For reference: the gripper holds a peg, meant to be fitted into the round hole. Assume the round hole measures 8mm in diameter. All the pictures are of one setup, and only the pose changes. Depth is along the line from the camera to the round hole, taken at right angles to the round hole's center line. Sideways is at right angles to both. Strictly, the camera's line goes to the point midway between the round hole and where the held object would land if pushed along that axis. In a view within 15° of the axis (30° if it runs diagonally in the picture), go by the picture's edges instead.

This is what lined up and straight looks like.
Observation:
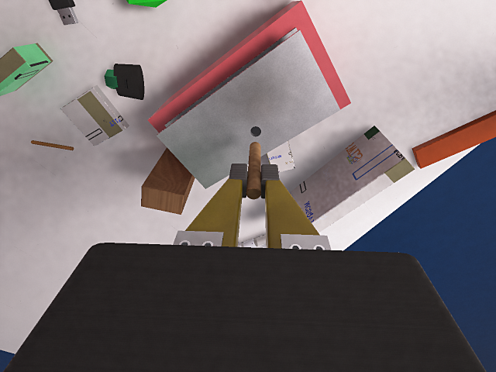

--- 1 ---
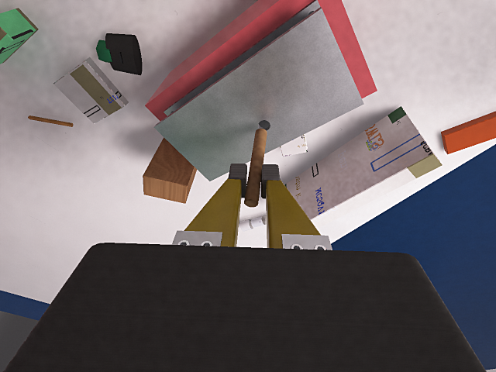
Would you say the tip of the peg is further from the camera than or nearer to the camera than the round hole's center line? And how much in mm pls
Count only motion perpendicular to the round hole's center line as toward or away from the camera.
0.2 mm nearer

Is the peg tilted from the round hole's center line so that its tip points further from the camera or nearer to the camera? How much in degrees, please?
10 deg nearer
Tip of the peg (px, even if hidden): (261, 132)
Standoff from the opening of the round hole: 8.6 mm

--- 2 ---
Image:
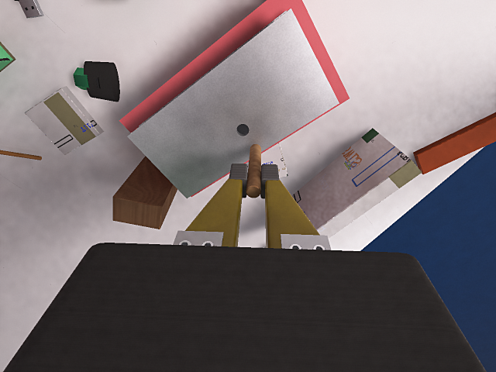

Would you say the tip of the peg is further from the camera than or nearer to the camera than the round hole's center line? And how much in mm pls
12.8 mm further

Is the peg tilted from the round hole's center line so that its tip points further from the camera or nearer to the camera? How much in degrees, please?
1 deg nearer
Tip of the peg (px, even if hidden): (255, 148)
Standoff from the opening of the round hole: 0.3 mm

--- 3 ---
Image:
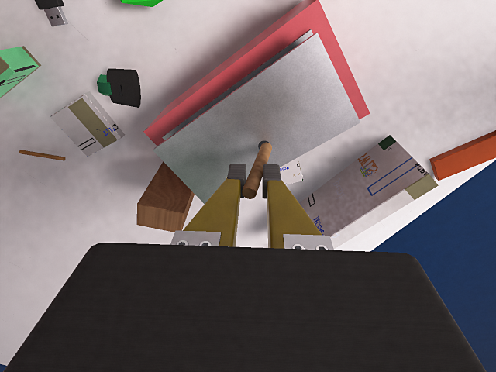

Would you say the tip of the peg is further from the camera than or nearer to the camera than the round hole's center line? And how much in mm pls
0.6 mm further
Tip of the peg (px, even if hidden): (266, 147)
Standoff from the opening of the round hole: 0.7 mm

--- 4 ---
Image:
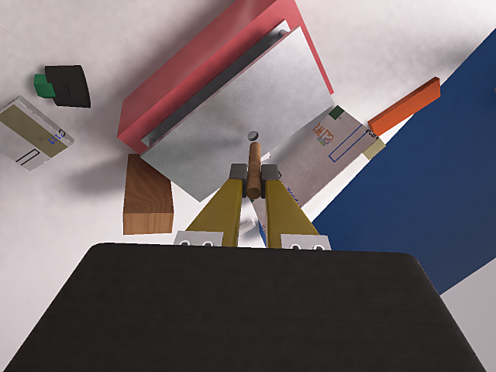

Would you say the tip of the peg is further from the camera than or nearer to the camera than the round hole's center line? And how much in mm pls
0.4 mm further

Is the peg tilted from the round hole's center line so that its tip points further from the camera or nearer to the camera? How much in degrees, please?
14 deg further
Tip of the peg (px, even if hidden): (255, 146)
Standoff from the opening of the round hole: 11.4 mm

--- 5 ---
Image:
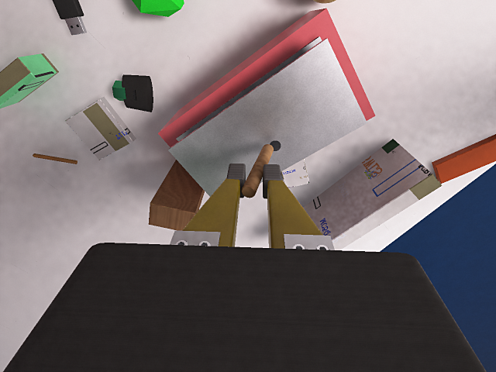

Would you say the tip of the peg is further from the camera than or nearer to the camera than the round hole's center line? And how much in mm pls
2.1 mm nearer
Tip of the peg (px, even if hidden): (268, 149)
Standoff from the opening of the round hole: 8.7 mm

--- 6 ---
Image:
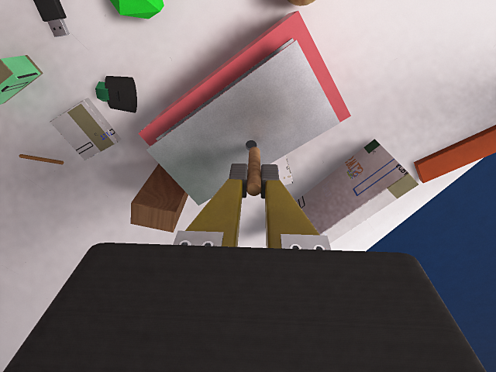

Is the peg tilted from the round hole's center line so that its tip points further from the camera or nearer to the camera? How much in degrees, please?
4 deg further
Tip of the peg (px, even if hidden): (254, 151)
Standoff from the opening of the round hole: 10.4 mm

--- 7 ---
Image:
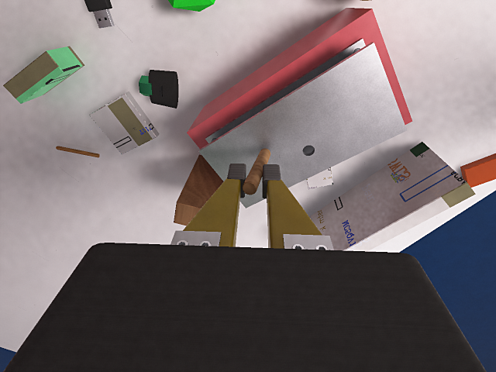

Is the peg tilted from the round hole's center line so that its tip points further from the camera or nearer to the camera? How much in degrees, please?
9 deg further
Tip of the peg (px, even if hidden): (265, 153)
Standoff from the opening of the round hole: 4.9 mm
